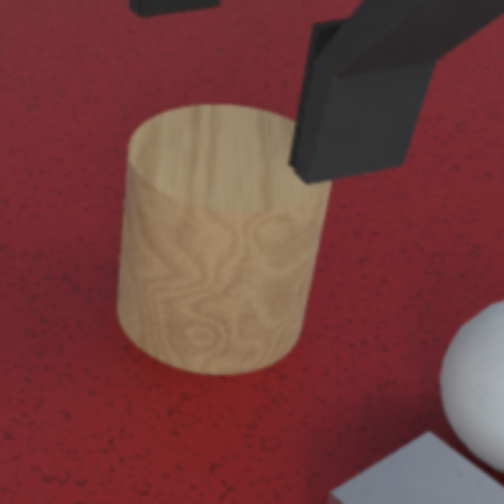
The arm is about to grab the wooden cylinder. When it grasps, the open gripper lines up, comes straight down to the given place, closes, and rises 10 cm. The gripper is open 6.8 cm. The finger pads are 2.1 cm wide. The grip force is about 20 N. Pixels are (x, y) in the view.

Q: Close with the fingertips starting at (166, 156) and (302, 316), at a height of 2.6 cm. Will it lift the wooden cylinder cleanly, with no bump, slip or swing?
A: Yes
